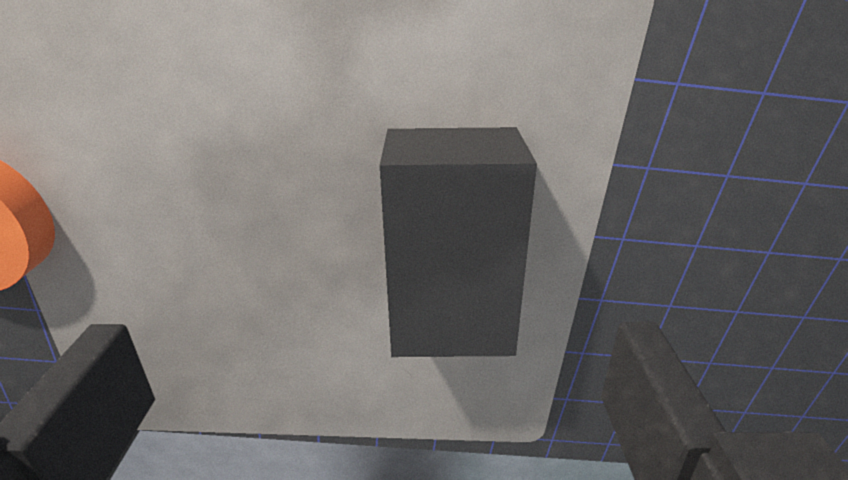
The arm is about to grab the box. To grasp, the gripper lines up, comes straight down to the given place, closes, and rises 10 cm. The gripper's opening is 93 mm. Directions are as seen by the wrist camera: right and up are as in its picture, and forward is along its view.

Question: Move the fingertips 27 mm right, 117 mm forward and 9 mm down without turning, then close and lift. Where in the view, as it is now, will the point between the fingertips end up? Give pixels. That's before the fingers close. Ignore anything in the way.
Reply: [462, 315]

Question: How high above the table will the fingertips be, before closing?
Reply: 46 mm

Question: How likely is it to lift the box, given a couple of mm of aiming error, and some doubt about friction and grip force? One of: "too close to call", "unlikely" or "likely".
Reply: too close to call
